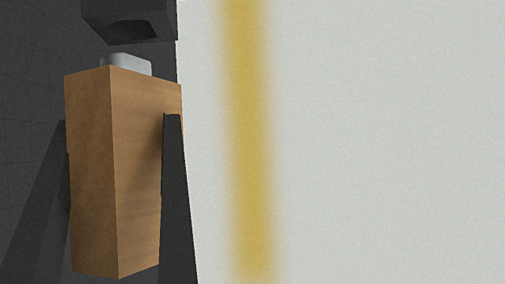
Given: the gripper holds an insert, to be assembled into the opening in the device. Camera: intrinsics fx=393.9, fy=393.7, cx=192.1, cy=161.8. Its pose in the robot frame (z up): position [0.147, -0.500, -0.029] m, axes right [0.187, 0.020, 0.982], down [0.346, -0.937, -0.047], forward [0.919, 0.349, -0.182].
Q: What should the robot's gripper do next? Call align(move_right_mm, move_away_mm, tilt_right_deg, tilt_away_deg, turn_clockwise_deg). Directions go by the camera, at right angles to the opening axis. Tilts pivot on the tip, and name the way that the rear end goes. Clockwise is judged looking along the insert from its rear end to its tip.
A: align(3.5, -0.6, 0, 0, 27)

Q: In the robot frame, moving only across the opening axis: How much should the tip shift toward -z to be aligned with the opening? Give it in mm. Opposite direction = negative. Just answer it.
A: -4

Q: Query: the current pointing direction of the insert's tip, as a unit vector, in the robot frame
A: [-0.34, 0.94, 0.00]

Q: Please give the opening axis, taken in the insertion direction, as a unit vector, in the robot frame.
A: [-0.34, 0.94, 0.00]

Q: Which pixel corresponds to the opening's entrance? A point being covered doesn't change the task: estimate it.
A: (135, 30)

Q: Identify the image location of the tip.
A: (126, 59)

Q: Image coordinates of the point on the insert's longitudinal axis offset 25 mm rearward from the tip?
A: (129, 132)

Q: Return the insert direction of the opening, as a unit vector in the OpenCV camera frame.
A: [-0.05, -1.00, 0.02]

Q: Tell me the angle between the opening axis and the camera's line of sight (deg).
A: 70

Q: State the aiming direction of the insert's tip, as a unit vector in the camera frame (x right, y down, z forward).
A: [-0.05, -1.00, 0.02]

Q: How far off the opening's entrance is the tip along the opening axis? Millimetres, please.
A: 10 mm

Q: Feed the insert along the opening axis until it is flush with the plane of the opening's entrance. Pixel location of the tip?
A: (124, 31)

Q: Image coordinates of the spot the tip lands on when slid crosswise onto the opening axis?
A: (136, 59)

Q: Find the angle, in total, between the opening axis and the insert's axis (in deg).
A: 0
